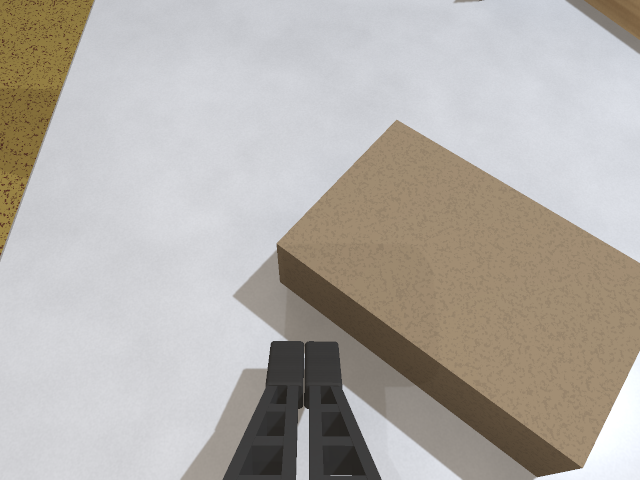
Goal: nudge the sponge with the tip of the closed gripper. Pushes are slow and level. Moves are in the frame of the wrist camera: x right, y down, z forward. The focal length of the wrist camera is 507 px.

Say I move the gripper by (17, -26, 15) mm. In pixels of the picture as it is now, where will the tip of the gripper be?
(357, 261)

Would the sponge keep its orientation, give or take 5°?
No

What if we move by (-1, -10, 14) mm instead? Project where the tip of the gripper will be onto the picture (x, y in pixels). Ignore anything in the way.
(301, 312)

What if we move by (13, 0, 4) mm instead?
(346, 349)

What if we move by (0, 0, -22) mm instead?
(301, 371)
